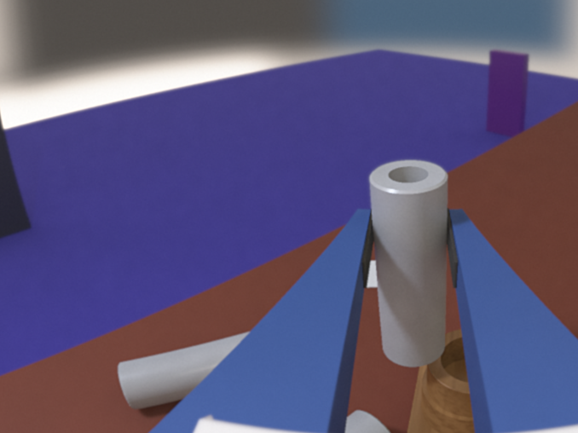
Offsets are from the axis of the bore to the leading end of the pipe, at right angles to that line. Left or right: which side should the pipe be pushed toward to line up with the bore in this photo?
right

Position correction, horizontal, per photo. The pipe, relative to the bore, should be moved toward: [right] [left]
Right

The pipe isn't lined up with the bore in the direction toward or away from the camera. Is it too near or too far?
Too near
